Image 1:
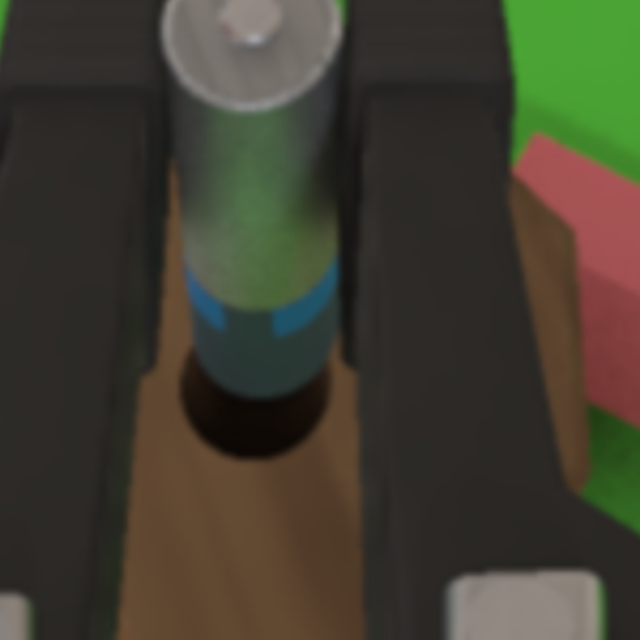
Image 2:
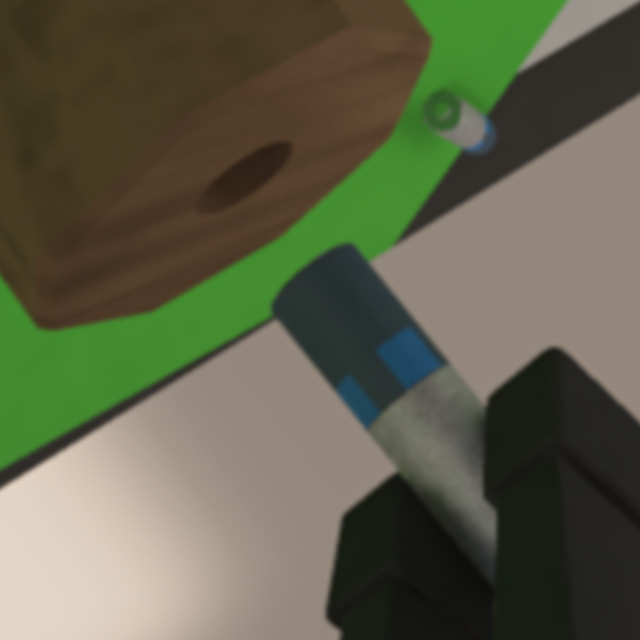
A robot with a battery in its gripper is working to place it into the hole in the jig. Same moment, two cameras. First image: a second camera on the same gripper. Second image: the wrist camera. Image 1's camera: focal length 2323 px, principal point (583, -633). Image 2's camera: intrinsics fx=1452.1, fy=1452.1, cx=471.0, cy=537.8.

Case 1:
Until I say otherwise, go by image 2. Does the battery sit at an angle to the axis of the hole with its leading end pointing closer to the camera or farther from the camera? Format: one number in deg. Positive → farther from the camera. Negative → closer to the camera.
1.1
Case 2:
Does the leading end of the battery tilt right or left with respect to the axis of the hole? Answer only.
left
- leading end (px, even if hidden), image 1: (265, 324)
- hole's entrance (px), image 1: (256, 382)
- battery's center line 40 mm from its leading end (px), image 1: (253, 56)
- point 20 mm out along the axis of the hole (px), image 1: (268, 273)
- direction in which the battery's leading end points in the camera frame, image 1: [-0.08, 0.70, 0.71]
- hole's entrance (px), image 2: (244, 178)
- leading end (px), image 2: (310, 275)
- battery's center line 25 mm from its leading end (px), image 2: (471, 475)
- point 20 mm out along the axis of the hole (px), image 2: (363, 345)
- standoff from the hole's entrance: 11.4 mm
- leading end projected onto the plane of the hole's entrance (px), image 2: (242, 179)
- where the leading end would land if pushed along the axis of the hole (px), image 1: (259, 384)
